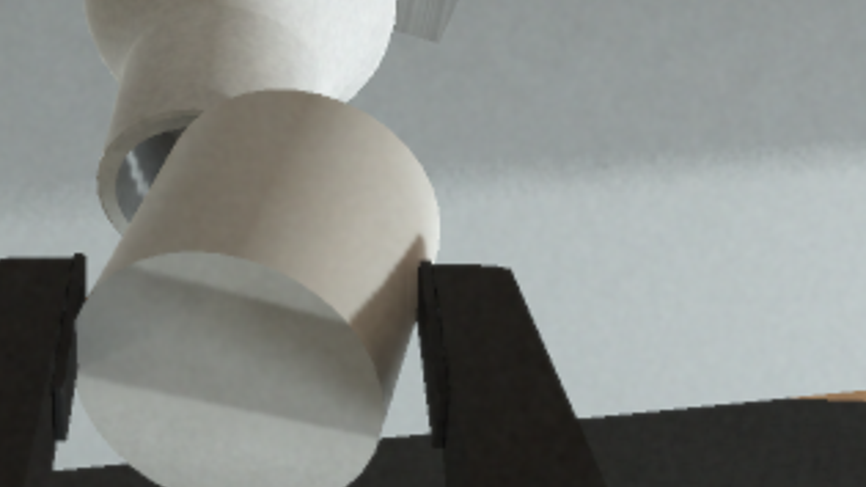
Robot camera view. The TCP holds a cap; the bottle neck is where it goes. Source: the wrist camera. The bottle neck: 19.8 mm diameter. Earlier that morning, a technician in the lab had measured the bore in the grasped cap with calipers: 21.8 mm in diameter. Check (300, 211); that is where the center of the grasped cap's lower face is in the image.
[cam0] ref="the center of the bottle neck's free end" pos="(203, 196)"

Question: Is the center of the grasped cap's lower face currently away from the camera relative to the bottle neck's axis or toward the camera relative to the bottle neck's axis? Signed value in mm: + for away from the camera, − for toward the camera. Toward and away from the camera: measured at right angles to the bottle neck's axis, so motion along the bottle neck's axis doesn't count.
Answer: -4.9
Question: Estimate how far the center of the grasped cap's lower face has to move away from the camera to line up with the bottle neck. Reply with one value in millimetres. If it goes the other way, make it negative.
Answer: +4.9
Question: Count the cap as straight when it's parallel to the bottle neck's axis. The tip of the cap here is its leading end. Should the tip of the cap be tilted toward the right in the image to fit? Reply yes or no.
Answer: no
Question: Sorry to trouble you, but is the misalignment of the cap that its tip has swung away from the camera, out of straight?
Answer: Yes
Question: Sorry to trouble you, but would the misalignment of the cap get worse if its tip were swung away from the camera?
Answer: Yes
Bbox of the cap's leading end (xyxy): [165, 87, 440, 325]
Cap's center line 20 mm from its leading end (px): (239, 350)
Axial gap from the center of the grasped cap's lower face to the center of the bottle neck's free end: 5.4 mm
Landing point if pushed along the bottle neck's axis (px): (305, 170)
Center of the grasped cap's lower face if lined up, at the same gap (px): (195, 236)
